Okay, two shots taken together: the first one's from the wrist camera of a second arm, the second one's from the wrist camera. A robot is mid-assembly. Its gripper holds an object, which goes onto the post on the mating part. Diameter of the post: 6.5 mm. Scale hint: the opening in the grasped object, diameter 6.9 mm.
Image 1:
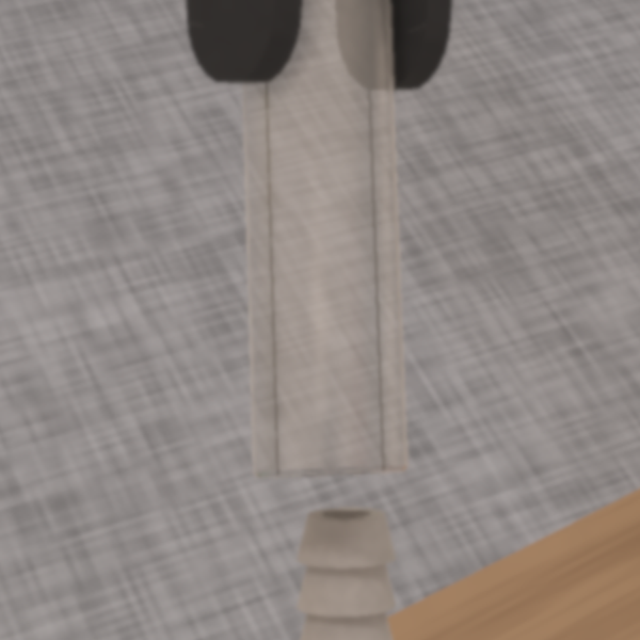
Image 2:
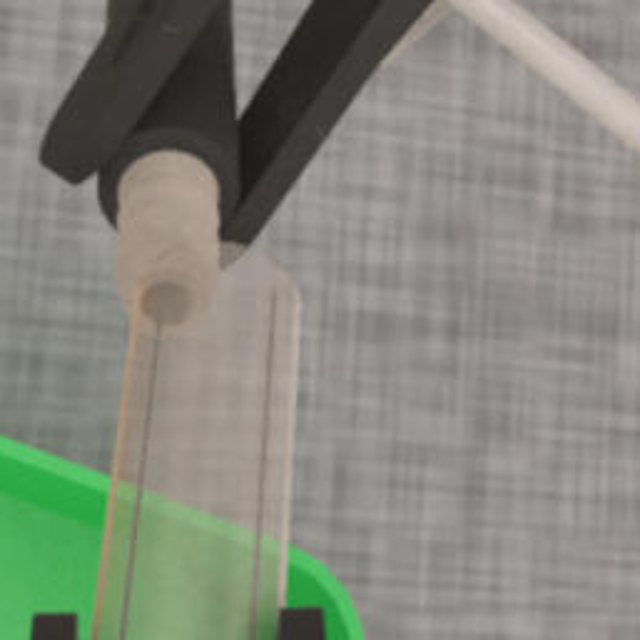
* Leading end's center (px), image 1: (331, 474)
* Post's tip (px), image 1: (346, 513)
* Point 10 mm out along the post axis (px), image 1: (346, 361)
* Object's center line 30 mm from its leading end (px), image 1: (315, 17)
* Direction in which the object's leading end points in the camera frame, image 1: [0.05, 0.99, -0.15]
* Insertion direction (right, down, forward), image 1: [0.00, 1.00, 0.02]
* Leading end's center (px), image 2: (218, 300)
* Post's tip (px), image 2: (167, 304)
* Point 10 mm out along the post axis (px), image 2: (166, 403)
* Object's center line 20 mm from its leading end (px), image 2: (194, 560)
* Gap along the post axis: 3.1 mm
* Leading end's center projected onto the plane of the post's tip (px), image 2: (217, 271)
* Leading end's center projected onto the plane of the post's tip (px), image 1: (331, 523)
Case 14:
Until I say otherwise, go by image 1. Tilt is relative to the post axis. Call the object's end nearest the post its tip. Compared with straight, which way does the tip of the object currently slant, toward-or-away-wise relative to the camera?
Toward the camera
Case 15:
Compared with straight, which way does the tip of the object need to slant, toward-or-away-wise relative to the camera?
Away from the camera
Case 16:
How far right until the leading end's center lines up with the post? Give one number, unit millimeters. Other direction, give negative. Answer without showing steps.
1.0
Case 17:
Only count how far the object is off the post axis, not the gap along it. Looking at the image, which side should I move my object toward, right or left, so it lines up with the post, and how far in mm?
Right, 1.0 mm
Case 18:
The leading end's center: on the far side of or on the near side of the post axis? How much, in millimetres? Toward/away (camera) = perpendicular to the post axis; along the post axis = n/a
Near side, 3.7 mm
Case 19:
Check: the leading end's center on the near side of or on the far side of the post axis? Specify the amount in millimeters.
Near side, 3.7 mm
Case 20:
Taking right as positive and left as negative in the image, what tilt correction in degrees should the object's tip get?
-2°
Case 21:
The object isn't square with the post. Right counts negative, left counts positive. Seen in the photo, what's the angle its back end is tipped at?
2°
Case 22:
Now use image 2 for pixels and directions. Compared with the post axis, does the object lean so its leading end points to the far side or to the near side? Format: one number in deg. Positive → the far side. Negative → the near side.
-9
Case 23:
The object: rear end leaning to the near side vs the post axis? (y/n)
No
